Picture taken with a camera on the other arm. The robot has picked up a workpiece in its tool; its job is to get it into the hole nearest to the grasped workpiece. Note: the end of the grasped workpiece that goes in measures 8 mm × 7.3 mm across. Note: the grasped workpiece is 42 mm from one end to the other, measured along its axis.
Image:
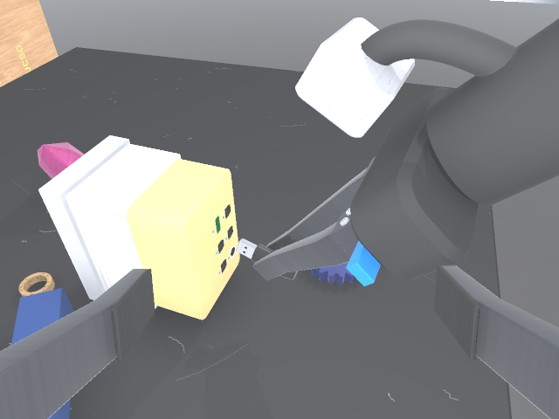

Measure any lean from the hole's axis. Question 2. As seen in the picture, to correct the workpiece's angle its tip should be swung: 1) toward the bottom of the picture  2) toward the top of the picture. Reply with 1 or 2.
1

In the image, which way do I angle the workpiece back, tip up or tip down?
Tip down

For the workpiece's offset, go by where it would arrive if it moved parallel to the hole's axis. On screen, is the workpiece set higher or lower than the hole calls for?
higher

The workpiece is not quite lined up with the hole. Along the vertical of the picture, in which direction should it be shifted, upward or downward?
Downward

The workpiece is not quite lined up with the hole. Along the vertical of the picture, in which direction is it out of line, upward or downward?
Upward

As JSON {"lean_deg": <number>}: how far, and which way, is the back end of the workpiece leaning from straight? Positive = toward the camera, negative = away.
{"lean_deg": -7}

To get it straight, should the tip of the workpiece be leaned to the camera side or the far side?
Lean it 7° to the far side.
